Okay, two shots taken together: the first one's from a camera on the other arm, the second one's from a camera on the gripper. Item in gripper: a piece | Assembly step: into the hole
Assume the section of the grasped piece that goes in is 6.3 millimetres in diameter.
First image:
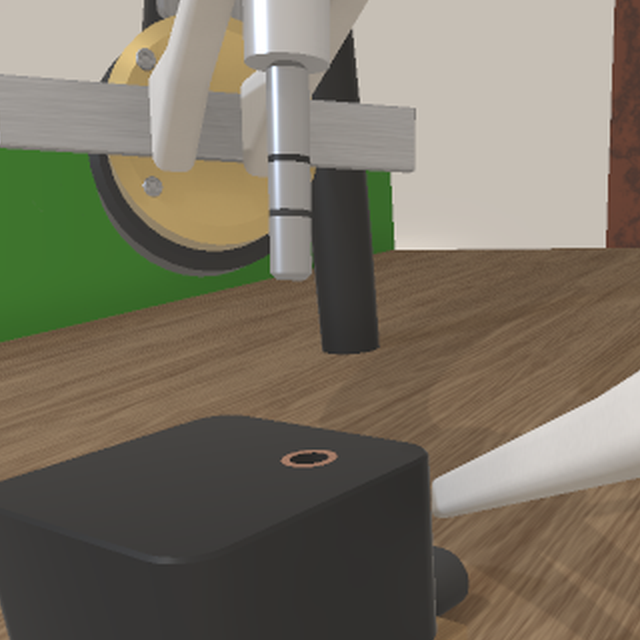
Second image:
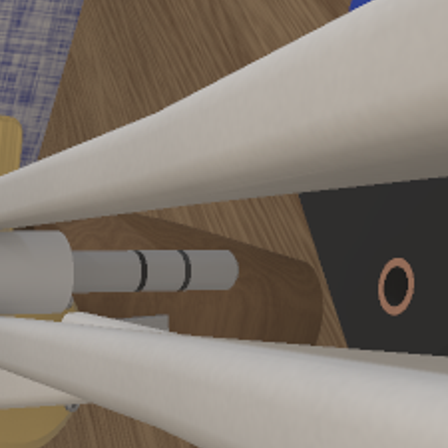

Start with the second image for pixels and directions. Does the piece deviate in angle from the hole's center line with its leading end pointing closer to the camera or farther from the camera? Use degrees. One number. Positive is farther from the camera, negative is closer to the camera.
8
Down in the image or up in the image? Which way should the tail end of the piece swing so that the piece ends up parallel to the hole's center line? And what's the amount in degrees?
Up, 6°
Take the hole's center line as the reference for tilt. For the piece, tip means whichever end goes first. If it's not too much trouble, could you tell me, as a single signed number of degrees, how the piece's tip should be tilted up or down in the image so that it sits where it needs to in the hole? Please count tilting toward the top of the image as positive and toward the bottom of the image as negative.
-6°
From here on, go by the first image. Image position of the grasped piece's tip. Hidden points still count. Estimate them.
(291, 279)
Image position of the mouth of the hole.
(309, 458)
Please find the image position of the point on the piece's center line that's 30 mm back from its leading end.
(287, 64)
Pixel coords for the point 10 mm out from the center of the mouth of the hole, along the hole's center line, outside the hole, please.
(303, 399)
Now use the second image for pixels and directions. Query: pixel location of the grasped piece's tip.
(230, 269)
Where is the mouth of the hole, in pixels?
(395, 286)
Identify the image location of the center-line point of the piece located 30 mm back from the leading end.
(56, 272)
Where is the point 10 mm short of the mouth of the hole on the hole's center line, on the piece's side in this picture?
(339, 280)
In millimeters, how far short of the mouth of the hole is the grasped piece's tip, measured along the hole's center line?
28.8 mm
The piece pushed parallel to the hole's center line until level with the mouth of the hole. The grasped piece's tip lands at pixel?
(395, 286)
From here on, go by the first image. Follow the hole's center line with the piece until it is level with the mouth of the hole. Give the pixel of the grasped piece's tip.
(309, 458)
